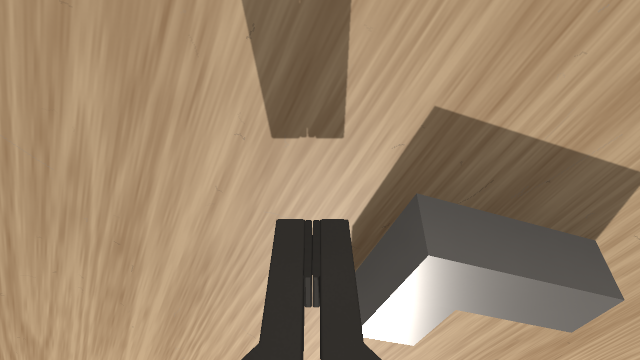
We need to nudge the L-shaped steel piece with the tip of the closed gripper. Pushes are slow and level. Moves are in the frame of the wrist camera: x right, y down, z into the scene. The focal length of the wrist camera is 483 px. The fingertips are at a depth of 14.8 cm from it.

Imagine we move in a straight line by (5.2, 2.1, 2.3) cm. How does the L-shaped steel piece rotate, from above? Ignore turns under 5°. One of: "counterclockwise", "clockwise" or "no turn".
no turn

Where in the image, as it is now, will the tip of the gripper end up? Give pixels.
(459, 289)

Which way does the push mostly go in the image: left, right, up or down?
right

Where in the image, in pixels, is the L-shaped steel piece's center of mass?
(468, 274)
